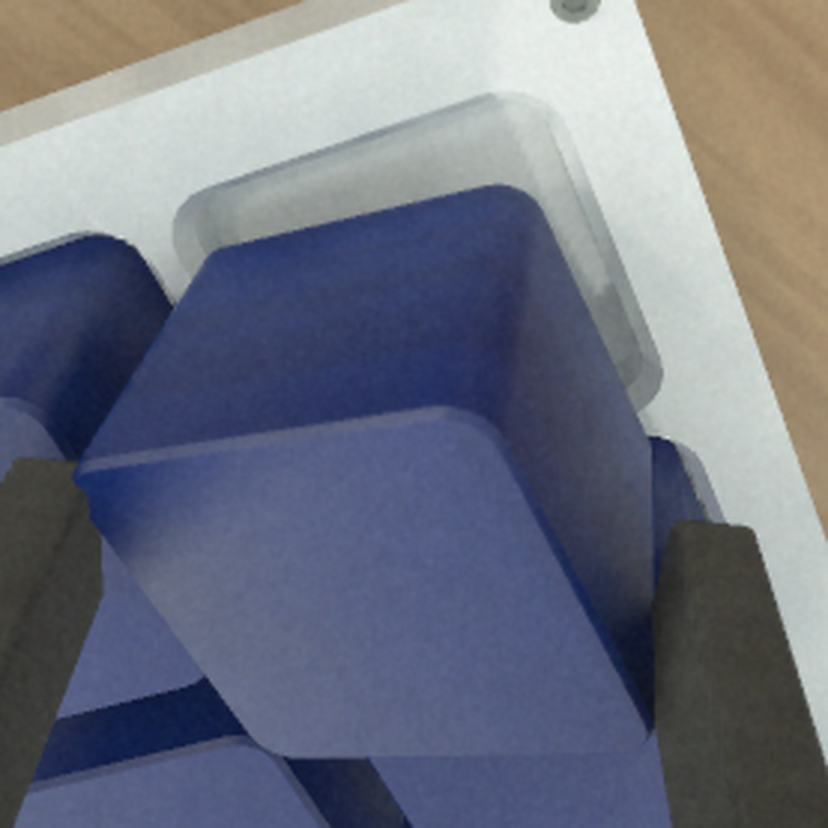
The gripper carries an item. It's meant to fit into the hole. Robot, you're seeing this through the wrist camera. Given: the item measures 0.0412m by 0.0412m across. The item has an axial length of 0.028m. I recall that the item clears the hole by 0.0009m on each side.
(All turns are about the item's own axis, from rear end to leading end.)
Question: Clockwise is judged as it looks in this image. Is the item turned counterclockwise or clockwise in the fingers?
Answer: counterclockwise

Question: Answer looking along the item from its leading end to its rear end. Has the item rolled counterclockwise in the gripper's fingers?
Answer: no

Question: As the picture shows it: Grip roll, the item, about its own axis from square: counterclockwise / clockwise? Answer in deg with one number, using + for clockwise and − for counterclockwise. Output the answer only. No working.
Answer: -29
